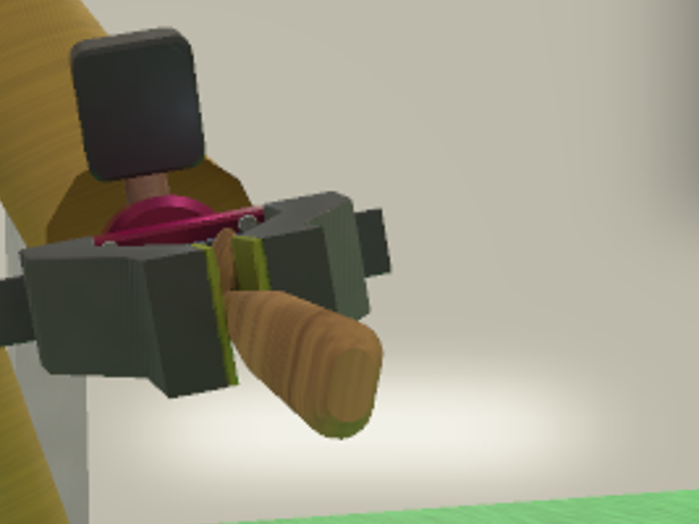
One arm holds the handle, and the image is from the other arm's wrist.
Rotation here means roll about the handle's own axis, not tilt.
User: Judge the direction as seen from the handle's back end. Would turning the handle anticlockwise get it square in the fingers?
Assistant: No

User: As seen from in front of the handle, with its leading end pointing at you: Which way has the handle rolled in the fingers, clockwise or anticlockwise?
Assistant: Clockwise

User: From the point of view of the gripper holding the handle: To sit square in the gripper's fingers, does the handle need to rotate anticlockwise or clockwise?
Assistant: Clockwise

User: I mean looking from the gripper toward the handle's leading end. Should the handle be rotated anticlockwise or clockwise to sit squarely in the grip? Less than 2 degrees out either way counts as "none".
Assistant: Clockwise

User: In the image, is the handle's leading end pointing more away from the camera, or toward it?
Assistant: Toward
